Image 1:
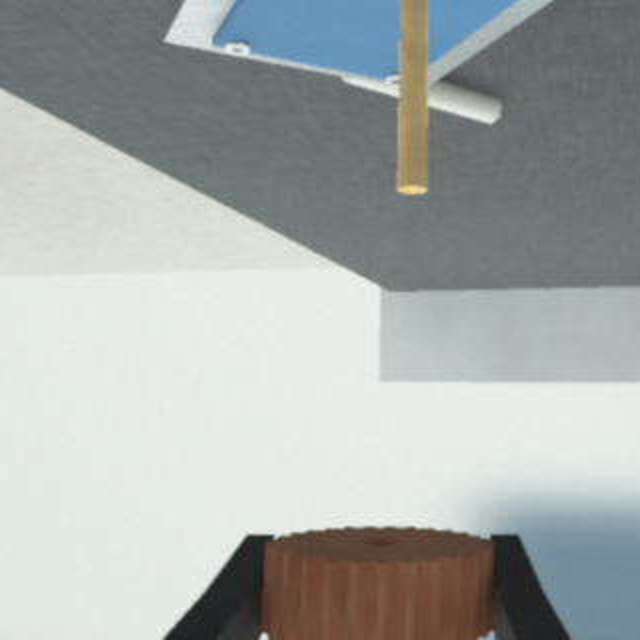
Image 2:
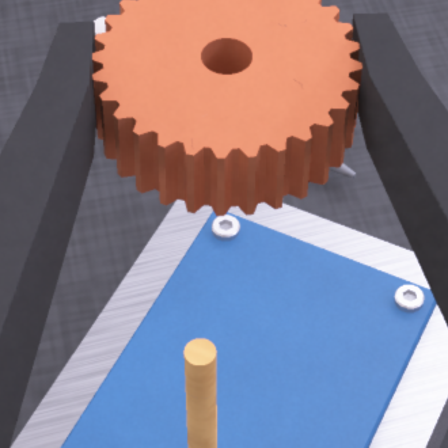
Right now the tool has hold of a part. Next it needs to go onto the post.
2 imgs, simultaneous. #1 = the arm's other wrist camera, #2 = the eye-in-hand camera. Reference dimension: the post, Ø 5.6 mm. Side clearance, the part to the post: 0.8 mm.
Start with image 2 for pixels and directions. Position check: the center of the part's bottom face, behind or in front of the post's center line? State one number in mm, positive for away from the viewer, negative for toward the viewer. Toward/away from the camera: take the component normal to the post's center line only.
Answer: -0.1
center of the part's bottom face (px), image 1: (380, 542)

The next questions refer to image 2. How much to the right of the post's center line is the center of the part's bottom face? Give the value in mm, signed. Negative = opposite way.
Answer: 4.6
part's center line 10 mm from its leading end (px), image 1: (379, 609)
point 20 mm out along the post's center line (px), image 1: (411, 298)
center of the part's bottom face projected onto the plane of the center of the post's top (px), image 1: (387, 189)
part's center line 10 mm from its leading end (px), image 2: (226, 66)
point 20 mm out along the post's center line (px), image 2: (198, 282)
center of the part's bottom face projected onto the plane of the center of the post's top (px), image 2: (226, 351)
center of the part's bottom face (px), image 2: (225, 114)
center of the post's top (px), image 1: (412, 190)
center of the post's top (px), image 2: (200, 351)
